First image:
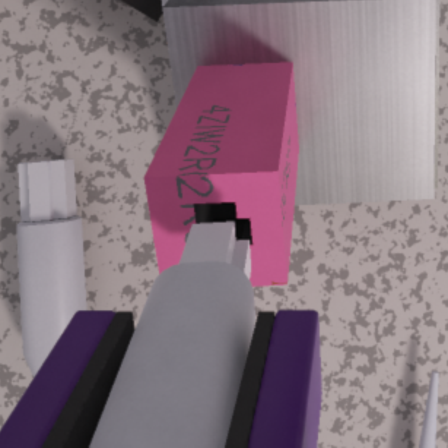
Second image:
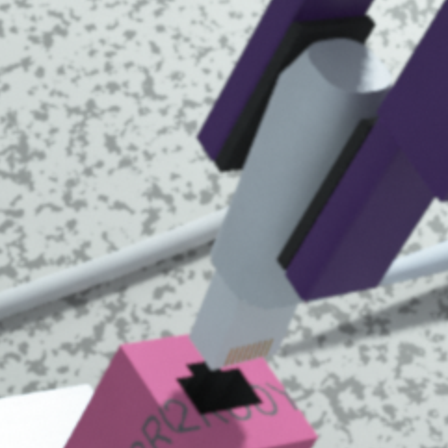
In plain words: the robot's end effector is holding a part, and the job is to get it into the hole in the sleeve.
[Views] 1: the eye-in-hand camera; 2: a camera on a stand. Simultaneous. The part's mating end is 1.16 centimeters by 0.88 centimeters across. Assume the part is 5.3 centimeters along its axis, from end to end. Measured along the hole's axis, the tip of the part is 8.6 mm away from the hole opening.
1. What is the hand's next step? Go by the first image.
Swing the part's rear end 8° away from the viewer, pivoting on its tip. Shift the part 0.6 mm to the left and 1.7 mm away from the viewer. Then slide it straight in.
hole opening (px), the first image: (218, 233)
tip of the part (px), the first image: (216, 255)
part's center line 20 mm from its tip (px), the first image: (199, 325)
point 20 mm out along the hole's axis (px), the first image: (199, 309)
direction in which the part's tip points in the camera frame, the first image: [-0.07, -0.25, 0.96]
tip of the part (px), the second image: (232, 346)
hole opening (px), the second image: (219, 391)
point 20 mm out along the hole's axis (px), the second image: (276, 296)
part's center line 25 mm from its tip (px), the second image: (284, 221)
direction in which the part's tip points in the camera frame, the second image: [-0.29, 0.77, 0.57]
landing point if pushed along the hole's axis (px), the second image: (208, 387)
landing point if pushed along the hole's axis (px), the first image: (223, 225)
